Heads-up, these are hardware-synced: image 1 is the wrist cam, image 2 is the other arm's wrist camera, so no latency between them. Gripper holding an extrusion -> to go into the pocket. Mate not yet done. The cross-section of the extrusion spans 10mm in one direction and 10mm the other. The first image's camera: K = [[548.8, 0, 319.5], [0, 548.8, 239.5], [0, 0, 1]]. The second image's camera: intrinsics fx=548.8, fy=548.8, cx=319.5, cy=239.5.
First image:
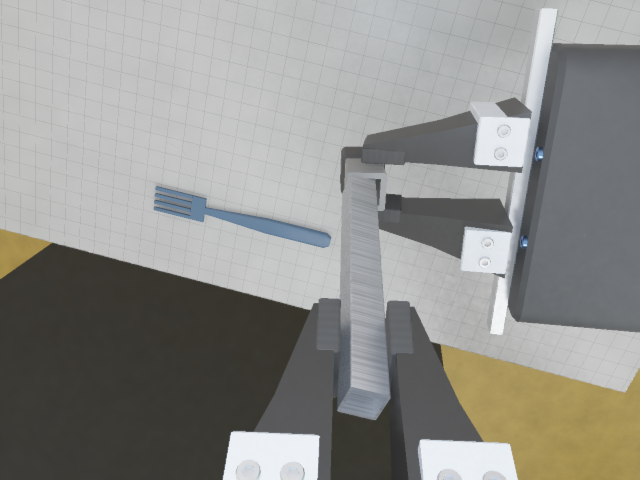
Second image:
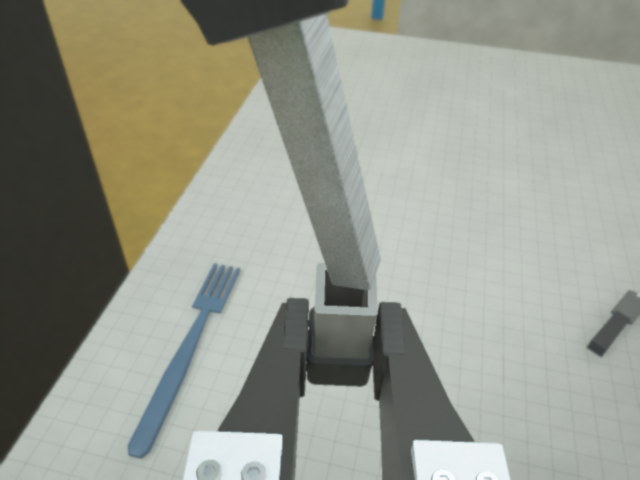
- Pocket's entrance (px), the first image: (366, 192)
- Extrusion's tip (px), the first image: (358, 188)
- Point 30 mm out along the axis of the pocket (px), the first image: (371, 220)
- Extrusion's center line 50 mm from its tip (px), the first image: (360, 278)
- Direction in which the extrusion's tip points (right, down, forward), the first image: [0.04, -0.61, 0.79]
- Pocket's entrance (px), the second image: (346, 288)
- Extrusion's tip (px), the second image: (356, 271)
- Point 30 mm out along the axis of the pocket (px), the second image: (356, 203)
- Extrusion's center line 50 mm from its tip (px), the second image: (308, 98)
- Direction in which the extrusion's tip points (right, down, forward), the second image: [0.22, 0.65, 0.73]
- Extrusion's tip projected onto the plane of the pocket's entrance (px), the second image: (355, 278)
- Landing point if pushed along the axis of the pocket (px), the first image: (358, 186)
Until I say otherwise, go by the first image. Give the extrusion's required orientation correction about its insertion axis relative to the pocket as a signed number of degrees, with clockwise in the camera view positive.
-18°
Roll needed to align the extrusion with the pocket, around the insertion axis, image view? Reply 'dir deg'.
ccw 18
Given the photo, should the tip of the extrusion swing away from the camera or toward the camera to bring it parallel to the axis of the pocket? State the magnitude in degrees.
Away, 14°
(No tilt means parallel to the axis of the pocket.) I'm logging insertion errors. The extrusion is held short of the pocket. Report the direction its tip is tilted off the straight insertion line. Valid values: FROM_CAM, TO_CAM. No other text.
TO_CAM
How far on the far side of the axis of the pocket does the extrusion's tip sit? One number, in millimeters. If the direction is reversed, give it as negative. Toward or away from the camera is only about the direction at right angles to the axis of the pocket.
-3
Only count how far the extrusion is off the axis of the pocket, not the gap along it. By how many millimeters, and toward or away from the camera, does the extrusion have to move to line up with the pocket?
3 mm away from the camera.
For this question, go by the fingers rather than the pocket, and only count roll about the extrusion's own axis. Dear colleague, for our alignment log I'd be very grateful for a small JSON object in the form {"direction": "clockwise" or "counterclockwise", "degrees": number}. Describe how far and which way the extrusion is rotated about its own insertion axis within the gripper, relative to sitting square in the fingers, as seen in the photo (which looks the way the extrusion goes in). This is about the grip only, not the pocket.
{"direction": "clockwise", "degrees": 18}
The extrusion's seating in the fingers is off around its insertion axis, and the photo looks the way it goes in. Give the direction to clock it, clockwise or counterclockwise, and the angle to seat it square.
counterclockwise, 18°
